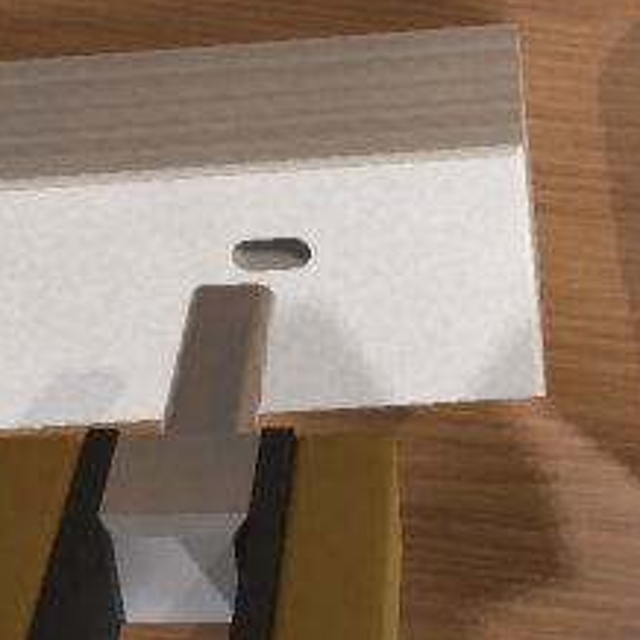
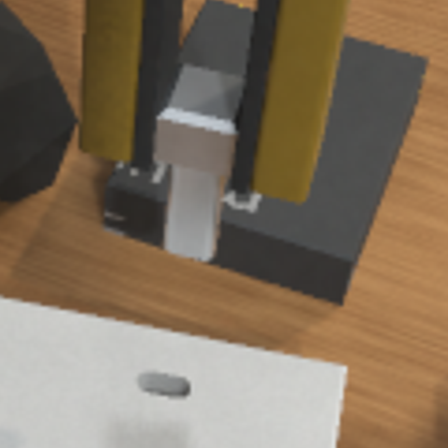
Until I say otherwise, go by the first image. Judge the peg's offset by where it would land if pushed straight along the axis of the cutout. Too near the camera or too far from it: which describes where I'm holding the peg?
Too near the camera.
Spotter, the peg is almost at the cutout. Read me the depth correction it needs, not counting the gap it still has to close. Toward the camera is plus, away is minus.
-9.5 mm
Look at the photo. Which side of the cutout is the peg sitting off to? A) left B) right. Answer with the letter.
A
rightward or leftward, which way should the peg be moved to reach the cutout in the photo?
rightward
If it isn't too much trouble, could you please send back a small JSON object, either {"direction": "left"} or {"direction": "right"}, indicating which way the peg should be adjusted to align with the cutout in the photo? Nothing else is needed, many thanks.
{"direction": "right"}
